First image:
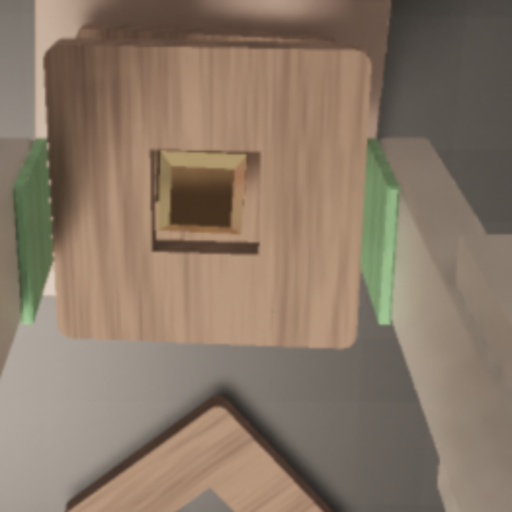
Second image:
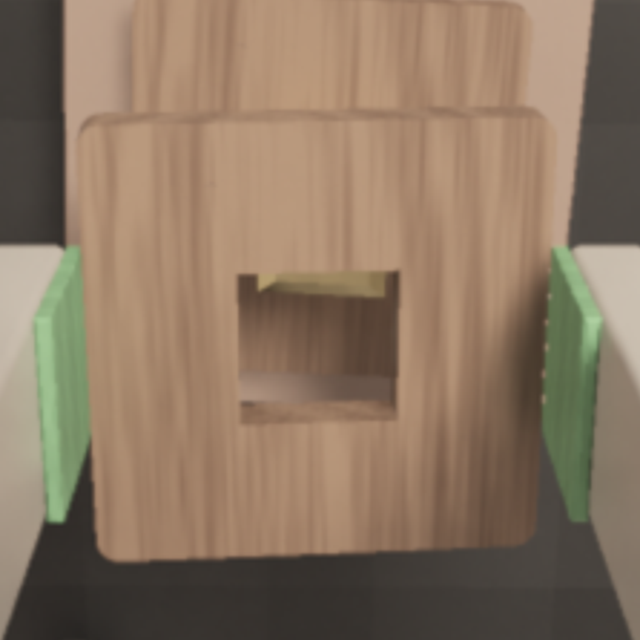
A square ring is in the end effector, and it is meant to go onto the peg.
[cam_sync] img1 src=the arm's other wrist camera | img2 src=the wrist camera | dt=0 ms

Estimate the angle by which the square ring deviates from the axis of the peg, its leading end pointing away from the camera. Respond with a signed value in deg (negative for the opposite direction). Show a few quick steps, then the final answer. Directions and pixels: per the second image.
Leading end at [314, 330]
10 mm back along its center line: [322, 364]
If it were straight, that would be at [314, 363]
The difference has a component of 0.9 px further from the camera
At about 9.05 px/mm, that's 0.9 / 9.05 = 0.1 mm
Its tail end leans asin(0.1 / 10) = 1° that way, so its leading end points nearer to the camera
Answer: -1
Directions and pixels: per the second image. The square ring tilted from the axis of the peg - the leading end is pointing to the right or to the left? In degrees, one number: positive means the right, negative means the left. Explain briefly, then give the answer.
Leading end at [314, 330]
10 mm back along its center line: [322, 364]
If it were straight, that would be at [314, 363]
The difference has a component of 7.7 px to the right
At about 9.67 px/mm, that's 7.7 / 9.67 = 0.8 mm
Its tail end leans asin(0.8 / 10) = 5° that way, so its leading end points to the left
Answer: -5
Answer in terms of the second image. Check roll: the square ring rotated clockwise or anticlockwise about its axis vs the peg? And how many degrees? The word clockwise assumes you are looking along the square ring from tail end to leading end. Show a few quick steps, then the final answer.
Across its leading end, its midline runs from [89, 336] to [535, 324]
Matched to the peg, that would run from [89, 325] to [534, 334]
So it's rolled about 3° anticlockwise
Answer: 3° anticlockwise
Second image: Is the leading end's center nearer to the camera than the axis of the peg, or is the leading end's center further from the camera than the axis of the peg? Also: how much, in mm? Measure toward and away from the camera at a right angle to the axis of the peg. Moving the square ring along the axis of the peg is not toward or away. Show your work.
The second image: leading end at [314, 330], peg at [324, 238]
The first image: leading end at [208, 191], peg at [201, 197]
Let g be the gap along the axis, d the offset away from the second image's camera, and s the offset to the right in the second image
s ≈ -1.1 mm
In the second image it looks 9.9 mm out along the axis: 0.29 g + 0.96 d + 0.01 s = 9.9
In the first image it looks -1.0 mm out along the axis: 0.35 g - 0.94 d + 0.02 s = -1.0
Solving: g = 13.8 mm, d = 6.2 mm
Answer: 6.2 mm further
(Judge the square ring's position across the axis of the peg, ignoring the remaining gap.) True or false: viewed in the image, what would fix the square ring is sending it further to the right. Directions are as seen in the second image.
True
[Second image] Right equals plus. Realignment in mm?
1.1 mm
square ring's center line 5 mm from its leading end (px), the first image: [205, 201]
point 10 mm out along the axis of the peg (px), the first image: [201, 218]
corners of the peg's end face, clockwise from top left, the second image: [279, 190], [374, 194], [368, 285], [275, 281]
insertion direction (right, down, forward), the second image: [0.00, -0.36, 0.93]
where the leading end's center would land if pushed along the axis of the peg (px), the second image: [315, 289]
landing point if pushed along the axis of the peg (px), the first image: [207, 163]
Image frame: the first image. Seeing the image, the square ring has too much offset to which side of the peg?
The right
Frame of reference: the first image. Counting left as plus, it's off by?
-1.1 mm
